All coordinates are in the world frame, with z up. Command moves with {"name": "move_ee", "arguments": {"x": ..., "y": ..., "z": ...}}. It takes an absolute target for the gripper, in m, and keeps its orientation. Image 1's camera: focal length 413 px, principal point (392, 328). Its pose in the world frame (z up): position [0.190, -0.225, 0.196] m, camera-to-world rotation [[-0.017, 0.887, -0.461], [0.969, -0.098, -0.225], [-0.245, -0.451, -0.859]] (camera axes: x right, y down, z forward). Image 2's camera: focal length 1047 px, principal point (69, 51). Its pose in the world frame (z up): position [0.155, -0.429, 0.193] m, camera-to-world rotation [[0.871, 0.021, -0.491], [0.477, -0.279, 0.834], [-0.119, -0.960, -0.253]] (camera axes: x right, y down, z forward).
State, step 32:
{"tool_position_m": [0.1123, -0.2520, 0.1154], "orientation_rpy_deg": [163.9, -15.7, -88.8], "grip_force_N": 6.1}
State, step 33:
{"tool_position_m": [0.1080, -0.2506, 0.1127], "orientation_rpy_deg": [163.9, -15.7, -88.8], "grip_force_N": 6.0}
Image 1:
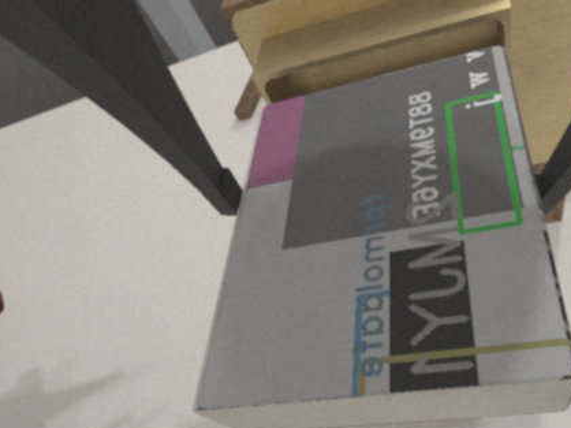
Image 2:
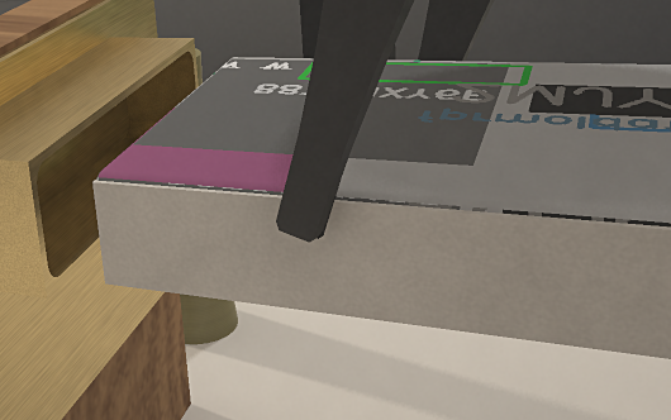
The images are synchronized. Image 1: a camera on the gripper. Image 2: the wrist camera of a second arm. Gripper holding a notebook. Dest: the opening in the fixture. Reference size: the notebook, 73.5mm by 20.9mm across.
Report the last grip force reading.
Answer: 6.0 N

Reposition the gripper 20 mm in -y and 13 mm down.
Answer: {"name": "move_ee", "arguments": {"x": 0.1080, "y": -0.2706, "z": 0.0997}}
